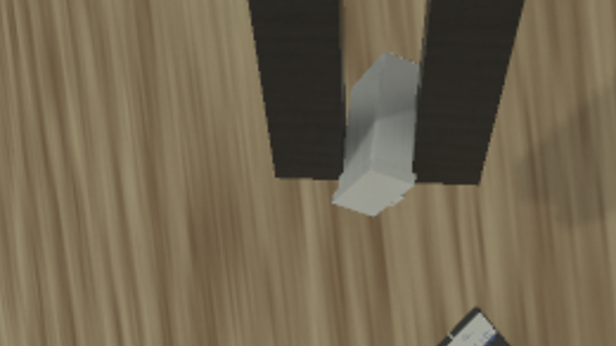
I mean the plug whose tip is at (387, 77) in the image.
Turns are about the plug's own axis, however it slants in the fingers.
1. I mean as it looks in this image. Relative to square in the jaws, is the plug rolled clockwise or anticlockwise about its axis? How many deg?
25.3 deg clockwise
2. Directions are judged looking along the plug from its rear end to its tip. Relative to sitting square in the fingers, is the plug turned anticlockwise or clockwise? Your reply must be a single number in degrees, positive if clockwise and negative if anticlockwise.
+25.3
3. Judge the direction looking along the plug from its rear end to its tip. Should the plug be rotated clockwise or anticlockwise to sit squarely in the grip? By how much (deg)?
25.3 deg anticlockwise
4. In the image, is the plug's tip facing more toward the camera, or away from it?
away
